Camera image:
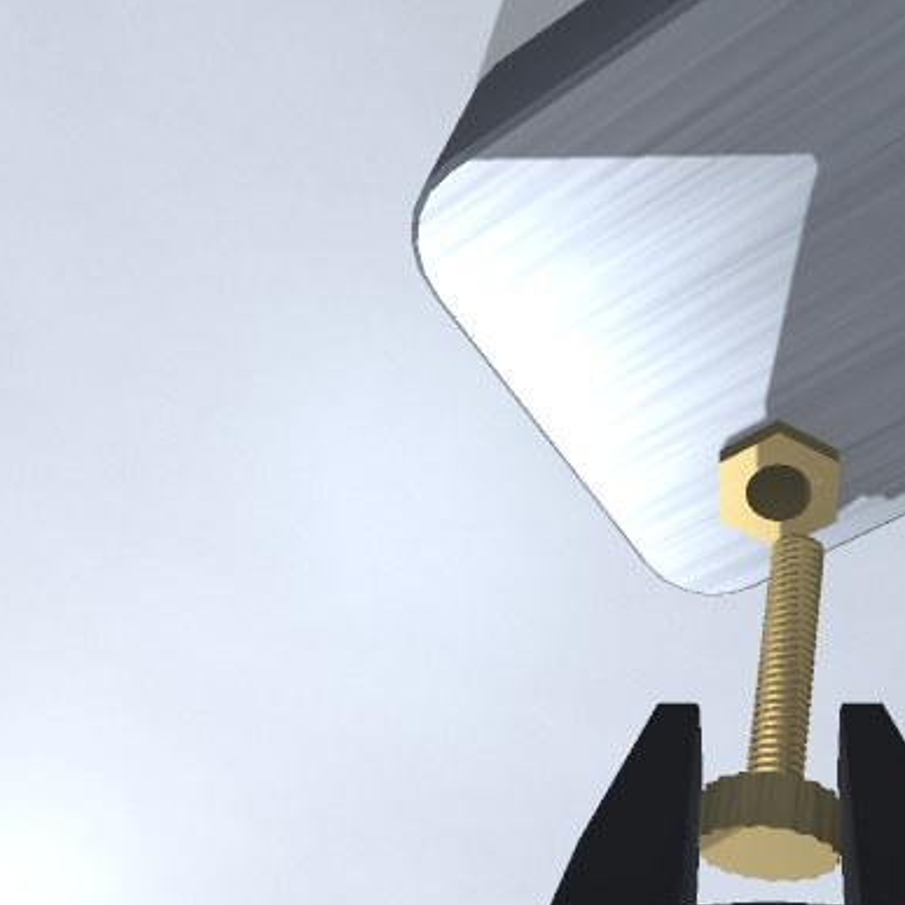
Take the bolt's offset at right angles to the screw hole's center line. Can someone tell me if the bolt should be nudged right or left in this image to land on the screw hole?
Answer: It should be nudged left.
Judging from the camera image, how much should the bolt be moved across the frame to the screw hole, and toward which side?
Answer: 2 mm toward the left
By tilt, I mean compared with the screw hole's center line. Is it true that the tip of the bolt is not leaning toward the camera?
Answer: No
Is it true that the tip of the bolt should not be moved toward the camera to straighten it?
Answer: Yes
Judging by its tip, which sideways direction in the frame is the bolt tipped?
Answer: Right
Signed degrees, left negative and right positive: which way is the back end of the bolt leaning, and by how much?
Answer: -6°
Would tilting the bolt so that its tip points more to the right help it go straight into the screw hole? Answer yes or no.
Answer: no
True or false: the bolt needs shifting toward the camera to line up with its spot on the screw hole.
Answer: True
